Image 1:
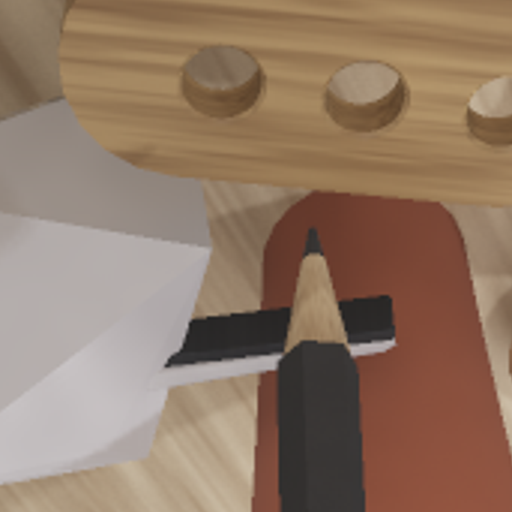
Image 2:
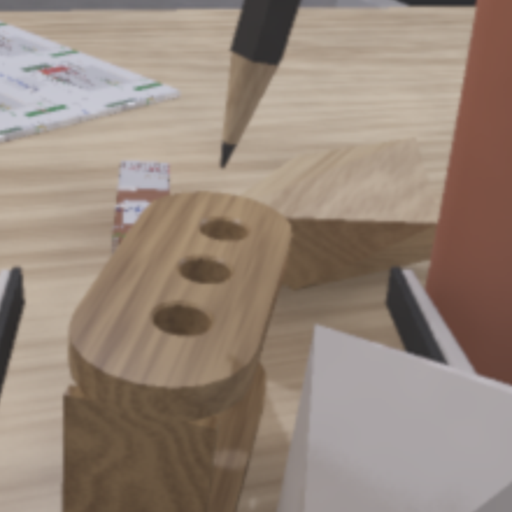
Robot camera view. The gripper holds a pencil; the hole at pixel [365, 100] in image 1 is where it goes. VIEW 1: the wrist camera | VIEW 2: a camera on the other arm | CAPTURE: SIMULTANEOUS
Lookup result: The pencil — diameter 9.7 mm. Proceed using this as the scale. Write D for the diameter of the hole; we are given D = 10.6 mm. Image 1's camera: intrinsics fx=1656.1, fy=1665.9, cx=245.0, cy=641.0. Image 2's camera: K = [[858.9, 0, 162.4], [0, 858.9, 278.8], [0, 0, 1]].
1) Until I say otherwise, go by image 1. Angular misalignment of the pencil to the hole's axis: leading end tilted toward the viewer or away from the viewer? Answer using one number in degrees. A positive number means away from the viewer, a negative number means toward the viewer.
-10

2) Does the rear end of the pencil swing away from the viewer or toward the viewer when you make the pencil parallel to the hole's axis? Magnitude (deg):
Toward, 10°

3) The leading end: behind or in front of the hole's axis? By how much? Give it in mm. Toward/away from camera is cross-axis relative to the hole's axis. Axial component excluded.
Behind, 0.5 mm

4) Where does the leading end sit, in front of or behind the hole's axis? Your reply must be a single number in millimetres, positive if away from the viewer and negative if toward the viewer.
+0.5
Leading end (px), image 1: (312, 229)
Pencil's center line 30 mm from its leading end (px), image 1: (319, 429)
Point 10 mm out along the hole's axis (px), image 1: (369, 145)
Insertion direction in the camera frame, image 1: [-0.01, -0.78, 0.63]
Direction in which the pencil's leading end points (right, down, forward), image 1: [-0.01, -0.87, 0.49]
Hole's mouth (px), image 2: (205, 268)
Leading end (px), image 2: (222, 167)
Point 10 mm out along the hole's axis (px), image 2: (210, 224)
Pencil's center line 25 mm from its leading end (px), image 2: (264, 29)
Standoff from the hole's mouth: 25.3 mm
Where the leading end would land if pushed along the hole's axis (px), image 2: (208, 289)
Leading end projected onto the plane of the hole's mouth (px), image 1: (305, 110)

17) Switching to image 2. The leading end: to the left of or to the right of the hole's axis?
Right

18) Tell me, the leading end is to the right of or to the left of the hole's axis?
Right
